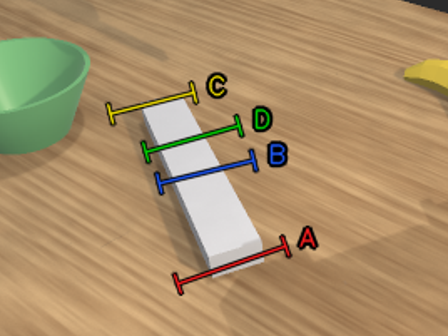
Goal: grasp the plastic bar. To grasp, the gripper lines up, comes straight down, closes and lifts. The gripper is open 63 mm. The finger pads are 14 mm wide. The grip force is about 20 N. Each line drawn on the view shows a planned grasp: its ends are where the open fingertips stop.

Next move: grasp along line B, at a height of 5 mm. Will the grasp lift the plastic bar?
Yes
